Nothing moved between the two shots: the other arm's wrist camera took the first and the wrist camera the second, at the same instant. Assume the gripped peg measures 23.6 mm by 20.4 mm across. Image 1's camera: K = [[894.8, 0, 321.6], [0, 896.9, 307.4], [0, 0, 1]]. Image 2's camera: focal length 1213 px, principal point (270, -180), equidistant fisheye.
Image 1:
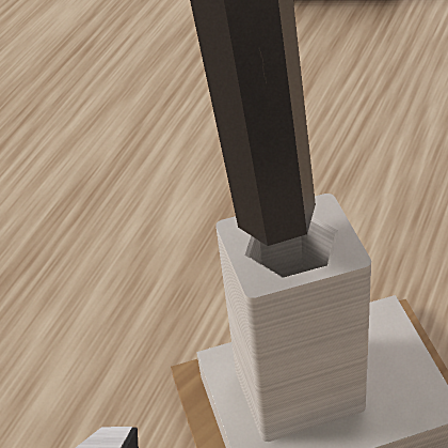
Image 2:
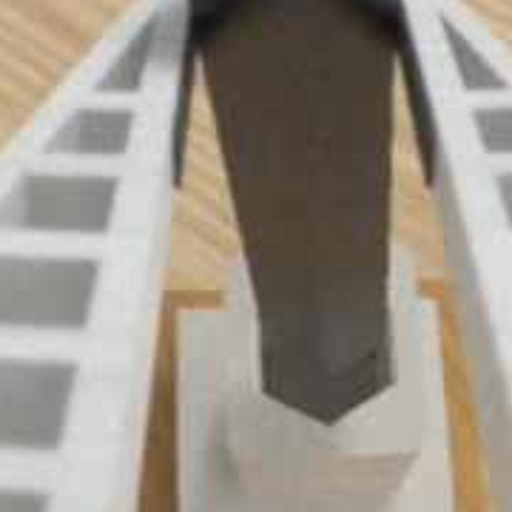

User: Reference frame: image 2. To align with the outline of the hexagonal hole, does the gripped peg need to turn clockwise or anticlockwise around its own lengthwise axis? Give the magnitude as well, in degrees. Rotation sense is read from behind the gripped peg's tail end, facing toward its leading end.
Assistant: anticlockwise, 2°
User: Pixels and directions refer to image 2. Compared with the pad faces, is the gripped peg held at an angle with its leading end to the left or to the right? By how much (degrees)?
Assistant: right, 4°
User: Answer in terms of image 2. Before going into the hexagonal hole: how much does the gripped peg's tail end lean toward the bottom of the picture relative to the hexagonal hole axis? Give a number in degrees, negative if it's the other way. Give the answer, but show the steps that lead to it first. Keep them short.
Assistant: Leading end at (325, 313)
50 mm back along its center line: (313, 186)
If it were straight, that would be at (333, 212)
The difference has a component of 26.9 px toward the top of the picture
At about 6.8 px/mm, that's 26.9 / 6.8 = 4.0 mm
Its tail end leans asin(4.0 / 50) = 5° that way, so its leading end points toward the bottom of the picture
Answer: -5
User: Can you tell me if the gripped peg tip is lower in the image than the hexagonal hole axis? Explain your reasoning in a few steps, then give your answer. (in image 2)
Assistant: Leading end at (325, 313), hexagonal hole at (323, 352)
Gap along the axis ≈ 11.9 mm
Pushed straight in, it lands at (324, 330)
Its miss has a component of 21.3 px toward the top of the picture
Scale that way ≈ 5.24 px/mm
Offset = 21.3 / 5.24 = 4.1 mm
Answer: no
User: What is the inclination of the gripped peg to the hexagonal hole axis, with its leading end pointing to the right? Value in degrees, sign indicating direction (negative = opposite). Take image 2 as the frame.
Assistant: 3
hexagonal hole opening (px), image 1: (292, 242)
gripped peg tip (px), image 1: (277, 215)
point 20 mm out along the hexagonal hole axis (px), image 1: (289, 191)
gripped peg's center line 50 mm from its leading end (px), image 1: (254, 74)
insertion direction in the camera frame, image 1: [0.01, 0.67, 0.74]
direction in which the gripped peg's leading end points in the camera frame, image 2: [0.07, 0.69, 0.72]
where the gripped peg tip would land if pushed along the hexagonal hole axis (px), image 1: (279, 245)
